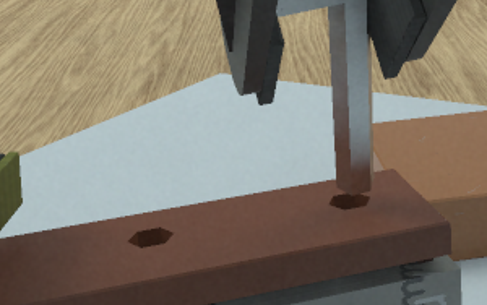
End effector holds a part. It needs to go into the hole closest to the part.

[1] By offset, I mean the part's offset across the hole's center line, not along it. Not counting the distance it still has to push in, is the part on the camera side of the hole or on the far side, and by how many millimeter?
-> On the camera side, 1.4 mm.
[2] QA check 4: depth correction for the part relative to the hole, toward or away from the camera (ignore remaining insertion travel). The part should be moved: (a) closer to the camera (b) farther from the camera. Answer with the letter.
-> b
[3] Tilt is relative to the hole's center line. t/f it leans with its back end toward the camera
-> true
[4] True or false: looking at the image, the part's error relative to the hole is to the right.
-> True
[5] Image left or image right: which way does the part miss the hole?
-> Image right
